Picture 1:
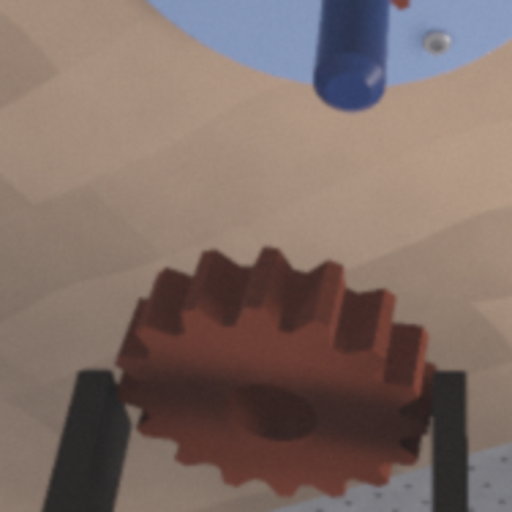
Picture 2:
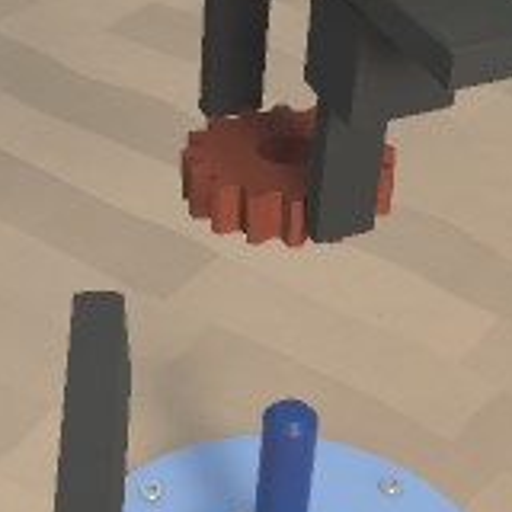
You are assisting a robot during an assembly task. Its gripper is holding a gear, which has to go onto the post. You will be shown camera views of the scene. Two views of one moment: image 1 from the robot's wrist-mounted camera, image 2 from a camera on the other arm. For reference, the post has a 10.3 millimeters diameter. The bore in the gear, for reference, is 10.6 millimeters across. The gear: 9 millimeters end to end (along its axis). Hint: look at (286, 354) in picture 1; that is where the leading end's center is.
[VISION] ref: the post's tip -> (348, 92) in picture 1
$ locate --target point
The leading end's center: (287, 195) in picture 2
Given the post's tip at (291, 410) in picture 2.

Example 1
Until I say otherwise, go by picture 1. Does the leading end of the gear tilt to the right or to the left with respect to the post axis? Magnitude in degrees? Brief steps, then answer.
Leading end at (286, 354)
10 mm back along its center line: (267, 424)
If it were straight, that would be at (277, 424)
The difference has a component of 10.0 px to the left
At about 9.17 px/mm, that's 10.0 / 9.17 = 1.1 mm
Its tail end leans asin(1.1 / 10) = 6° that way, so its leading end points to the right
So: Right, 6°

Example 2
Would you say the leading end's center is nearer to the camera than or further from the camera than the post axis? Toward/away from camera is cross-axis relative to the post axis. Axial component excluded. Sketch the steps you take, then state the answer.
Picture 1: leading end at (286, 354), post at (348, 92)
Picture 2: leading end at (287, 195), post at (291, 410)
Let g be the gap along the axis, d the offset away from picture 1's camera, and s the offset to the right in picture 1
s ≈ -4.5 mm
In picture 1 it looks 30.0 mm out along the axis: 0.62 g + 0.79 d + 0.02 s = 30.0
In picture 2 it looks 35.6 mm out along the axis: 0.75 g - 0.26 d - 0.61 s = 35.6
Solving: g = 44.8 mm, d = 2.9 mm
So: Further
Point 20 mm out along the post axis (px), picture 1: (340, 191)
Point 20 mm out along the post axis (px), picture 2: (300, 324)
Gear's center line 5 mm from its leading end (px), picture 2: (287, 168)
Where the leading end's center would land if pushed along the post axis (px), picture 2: (268, 396)
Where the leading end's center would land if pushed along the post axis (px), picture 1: (314, 105)
